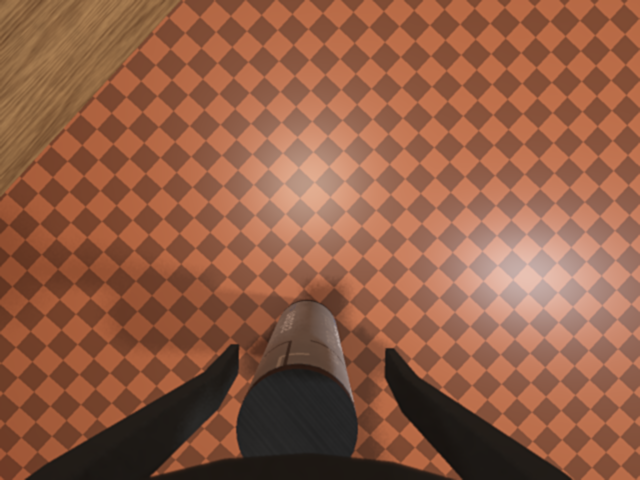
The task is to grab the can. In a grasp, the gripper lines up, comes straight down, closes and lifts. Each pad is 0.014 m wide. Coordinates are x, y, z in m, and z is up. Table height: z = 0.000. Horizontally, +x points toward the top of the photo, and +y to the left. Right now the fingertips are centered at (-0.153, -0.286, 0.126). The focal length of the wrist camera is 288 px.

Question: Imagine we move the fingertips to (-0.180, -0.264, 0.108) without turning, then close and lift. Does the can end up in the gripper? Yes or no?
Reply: No

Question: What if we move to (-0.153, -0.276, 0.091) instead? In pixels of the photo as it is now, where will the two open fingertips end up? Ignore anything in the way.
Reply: (236, 333) and (352, 336)

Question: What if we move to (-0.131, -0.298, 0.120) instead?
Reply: (266, 307) and (405, 311)

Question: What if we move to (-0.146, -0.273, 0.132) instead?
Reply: (204, 349) and (357, 353)

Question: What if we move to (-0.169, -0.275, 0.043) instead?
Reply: (253, 333) and (343, 335)
